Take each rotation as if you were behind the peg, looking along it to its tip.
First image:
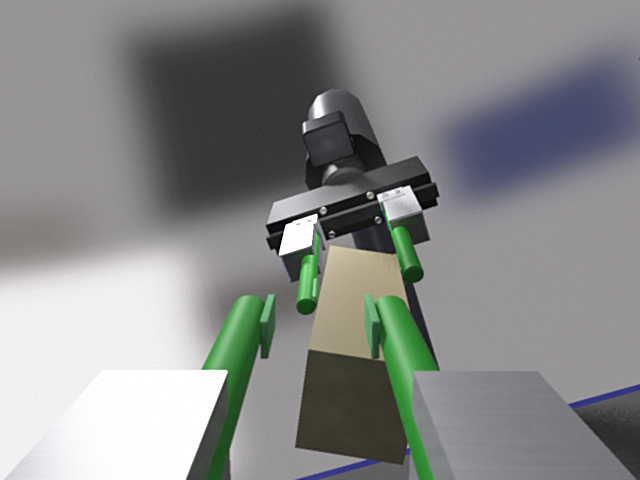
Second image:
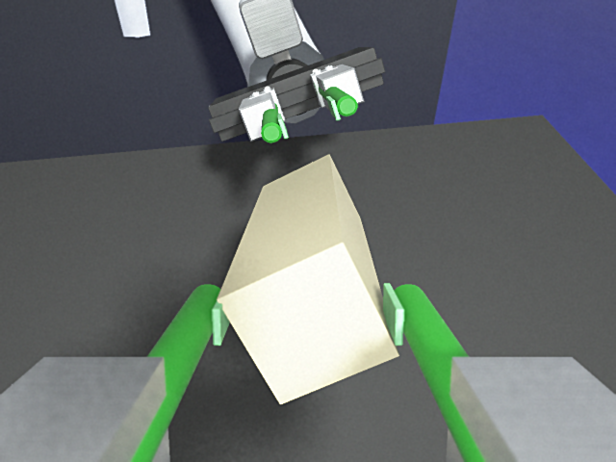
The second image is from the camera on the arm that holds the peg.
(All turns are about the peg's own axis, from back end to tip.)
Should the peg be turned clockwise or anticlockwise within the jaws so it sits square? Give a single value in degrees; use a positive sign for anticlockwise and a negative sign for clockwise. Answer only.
-26.3
